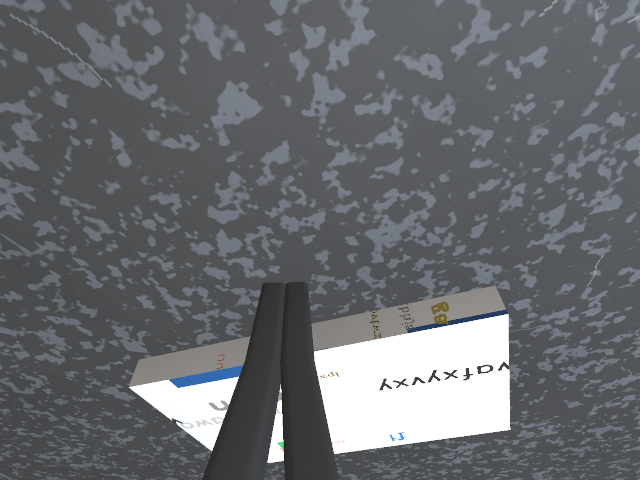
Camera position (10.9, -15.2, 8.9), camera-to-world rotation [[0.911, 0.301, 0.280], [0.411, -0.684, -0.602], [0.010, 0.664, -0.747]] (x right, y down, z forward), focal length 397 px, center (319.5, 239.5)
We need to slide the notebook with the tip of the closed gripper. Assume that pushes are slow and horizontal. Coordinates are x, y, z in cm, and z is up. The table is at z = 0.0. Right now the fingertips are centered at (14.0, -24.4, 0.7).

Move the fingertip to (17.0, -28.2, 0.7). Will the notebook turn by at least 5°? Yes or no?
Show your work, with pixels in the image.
The push goes from (286, 295) to (323, 374).
In the image, it goes mostly down.
The center of mass is at (335, 396).
The push's line passes through the center of mass.
Pushing down, through the center of mass, slides it with almost no turn.
Answer: No
